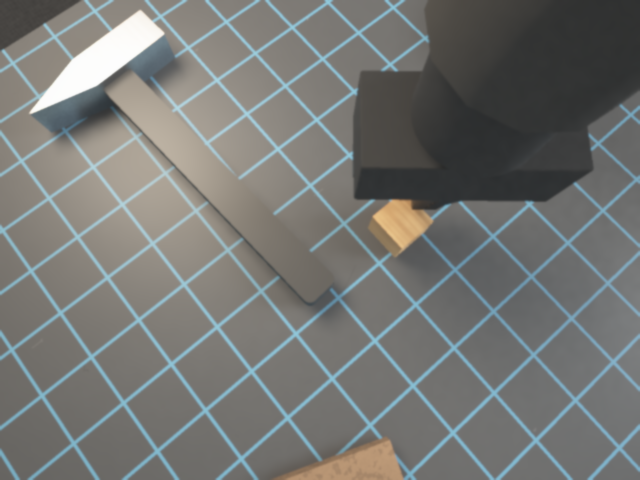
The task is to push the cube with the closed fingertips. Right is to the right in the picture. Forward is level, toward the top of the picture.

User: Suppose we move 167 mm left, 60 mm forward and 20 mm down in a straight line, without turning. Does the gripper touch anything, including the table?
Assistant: Yes.
